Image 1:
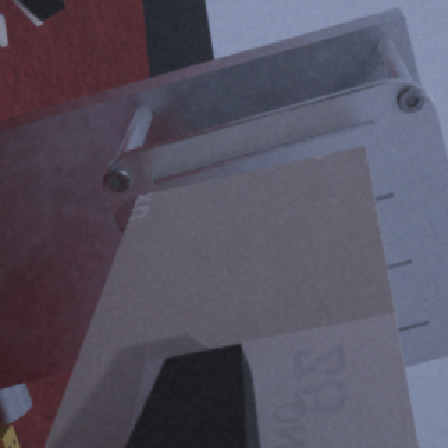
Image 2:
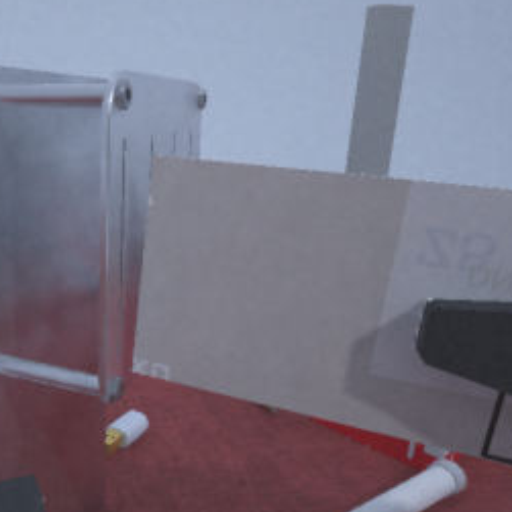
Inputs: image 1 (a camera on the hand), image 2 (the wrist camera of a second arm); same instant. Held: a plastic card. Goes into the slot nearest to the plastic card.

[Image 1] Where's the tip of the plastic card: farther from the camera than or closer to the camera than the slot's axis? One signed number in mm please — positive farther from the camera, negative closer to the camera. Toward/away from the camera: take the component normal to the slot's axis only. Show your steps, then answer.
Image 1: tip at (250, 172), slot at (262, 152)
Image 2: tip at (141, 268), slot at (121, 254)
Let g be the gap along the axis, d the offset away from image 1's camera, and s the offset to the right in image 1
s ≈ -2.7 mm
In image 1 it looks 4.5 mm out along the axis: 0.47 g + 0.88 d + 0.02 s = 4.5
In image 2 it looks 5.2 mm out along the axis: 0.94 g + 0.34 d + 0.01 s = 5.2
Solving: g = 4.6 mm, d = 2.7 mm
So: +2.7
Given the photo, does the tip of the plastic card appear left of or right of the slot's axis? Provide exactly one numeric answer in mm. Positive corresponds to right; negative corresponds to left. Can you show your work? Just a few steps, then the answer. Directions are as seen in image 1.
Tip at (250, 172), slot at (262, 152)
Gap along the axis ≈ 4.7 mm
Pushed straight in, it lands at (250, 162)
Its miss has a component of 11.3 px left
Scale that way ≈ 4.26 px/mm
Offset = 11.3 / 4.26 = 2.7 mm
So: -2.7
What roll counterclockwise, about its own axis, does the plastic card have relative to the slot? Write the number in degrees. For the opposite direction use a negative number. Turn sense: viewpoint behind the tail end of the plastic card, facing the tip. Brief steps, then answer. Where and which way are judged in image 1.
Across its tip, its midline runs from (144, 195) to (359, 148)
Matched to the slot, that would run from (145, 197) to (358, 145)
So it's rolled about 1° clockwise
So: -1
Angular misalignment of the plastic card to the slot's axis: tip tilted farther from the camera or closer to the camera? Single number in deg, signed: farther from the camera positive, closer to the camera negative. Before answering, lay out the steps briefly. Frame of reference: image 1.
If it were straight, the plastic card would be seen about 30° from end-on
It's seen about 33° from end-on
Its tail end leans 33 - 30 = 3° farther from the camera, so its tip points closer to the camera
So: -3
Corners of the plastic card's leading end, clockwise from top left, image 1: (143, 194), (359, 146), (360, 150), (145, 197)
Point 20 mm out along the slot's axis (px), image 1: (261, 198)
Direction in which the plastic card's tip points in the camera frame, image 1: [0.00, -0.40, 0.92]
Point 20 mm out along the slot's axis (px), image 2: (205, 264)
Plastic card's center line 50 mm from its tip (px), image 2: (372, 309)
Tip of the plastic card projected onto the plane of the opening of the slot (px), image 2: (123, 266)
